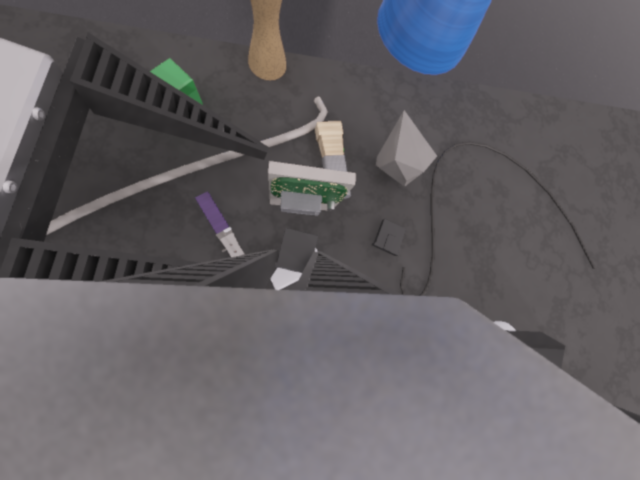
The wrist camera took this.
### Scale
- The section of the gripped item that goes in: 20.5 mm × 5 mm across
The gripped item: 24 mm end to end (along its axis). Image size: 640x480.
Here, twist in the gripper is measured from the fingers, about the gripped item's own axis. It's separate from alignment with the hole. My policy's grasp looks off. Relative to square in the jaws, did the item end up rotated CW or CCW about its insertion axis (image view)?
CW
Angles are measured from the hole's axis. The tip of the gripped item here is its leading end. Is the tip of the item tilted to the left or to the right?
The tip is tilted to the right.
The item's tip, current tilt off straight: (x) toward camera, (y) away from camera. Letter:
y
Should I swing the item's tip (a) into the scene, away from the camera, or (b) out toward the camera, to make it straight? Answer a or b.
b
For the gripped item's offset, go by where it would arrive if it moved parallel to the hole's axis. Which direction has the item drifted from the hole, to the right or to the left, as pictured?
It has drifted to the right.
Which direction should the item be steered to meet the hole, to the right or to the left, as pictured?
It should be steered to the left.
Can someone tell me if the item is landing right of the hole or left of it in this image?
It's landing right of it.
